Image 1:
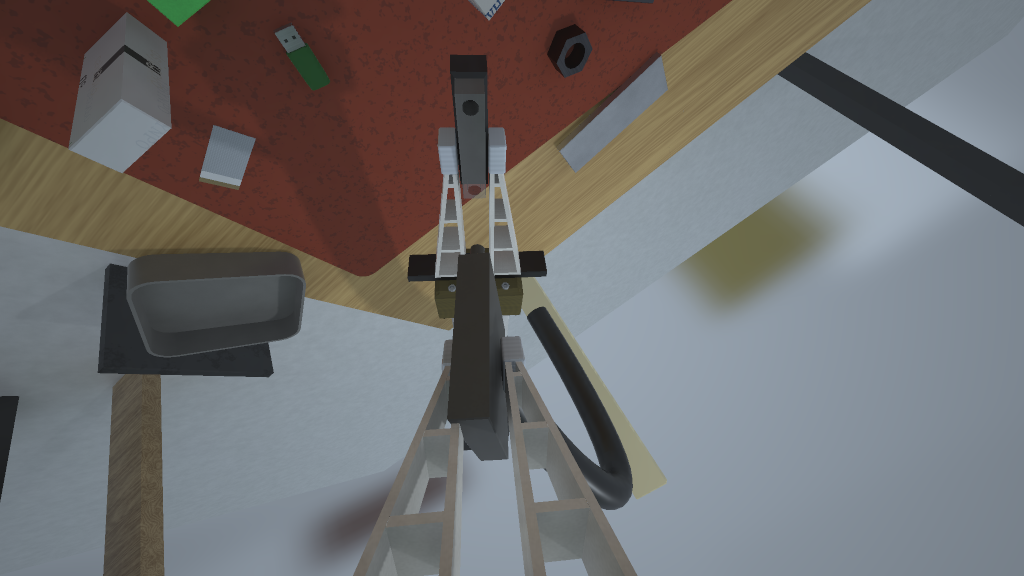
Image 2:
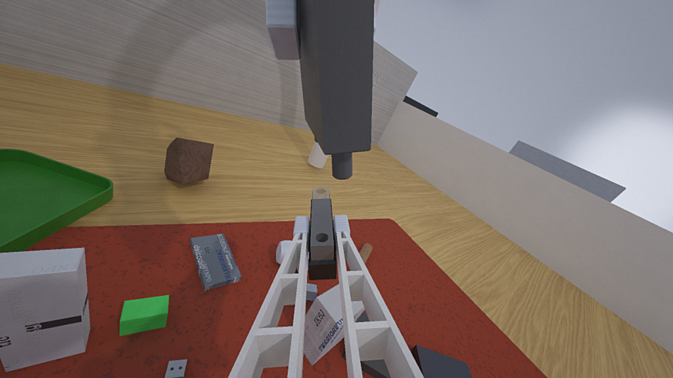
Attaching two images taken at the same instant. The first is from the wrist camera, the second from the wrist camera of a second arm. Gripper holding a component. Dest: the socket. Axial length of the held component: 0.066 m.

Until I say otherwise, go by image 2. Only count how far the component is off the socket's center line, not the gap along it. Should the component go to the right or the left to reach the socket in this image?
The left

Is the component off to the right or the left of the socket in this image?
The right

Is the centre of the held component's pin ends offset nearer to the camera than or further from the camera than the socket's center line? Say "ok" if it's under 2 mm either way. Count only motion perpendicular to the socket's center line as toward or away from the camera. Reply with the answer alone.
nearer

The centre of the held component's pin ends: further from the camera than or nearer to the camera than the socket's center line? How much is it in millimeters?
28 mm nearer

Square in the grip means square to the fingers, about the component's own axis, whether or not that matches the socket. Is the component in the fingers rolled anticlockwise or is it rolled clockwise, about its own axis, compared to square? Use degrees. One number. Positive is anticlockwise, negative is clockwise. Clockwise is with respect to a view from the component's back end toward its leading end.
+7.4

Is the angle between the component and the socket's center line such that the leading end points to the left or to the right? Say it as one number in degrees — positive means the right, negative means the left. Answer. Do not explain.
+2.9

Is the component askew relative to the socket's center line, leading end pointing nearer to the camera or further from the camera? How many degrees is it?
6.7 degrees nearer

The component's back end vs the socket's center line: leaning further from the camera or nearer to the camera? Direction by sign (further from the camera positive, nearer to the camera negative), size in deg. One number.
+6.7

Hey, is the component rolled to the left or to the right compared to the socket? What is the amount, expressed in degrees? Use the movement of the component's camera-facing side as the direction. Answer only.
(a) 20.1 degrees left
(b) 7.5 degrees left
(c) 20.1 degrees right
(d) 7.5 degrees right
d

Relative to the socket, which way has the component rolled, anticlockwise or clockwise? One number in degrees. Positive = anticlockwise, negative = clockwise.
+7.5
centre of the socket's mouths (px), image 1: (472, 154)
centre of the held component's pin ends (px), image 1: (485, 280)
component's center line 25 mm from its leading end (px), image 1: (484, 331)
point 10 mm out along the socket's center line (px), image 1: (473, 170)
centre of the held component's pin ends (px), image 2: (329, 155)
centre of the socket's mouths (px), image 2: (321, 211)
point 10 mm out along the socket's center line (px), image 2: (321, 196)
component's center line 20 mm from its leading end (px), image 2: (326, 94)
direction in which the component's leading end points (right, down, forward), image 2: [0.04, 0.90, 0.42]
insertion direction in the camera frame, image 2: [-0.02, 0.85, 0.52]
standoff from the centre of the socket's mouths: 46 mm
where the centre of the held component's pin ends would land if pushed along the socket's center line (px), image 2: (329, 248)
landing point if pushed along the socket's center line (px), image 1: (481, 200)

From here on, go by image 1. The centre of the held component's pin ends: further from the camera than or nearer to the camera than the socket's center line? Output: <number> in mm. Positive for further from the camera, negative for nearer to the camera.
+28

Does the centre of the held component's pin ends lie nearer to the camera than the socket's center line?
no

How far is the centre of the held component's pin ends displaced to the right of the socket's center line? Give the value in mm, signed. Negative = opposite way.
+3

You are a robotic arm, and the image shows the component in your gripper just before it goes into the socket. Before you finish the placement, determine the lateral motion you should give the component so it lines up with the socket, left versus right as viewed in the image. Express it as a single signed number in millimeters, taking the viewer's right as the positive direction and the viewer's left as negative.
-3 mm
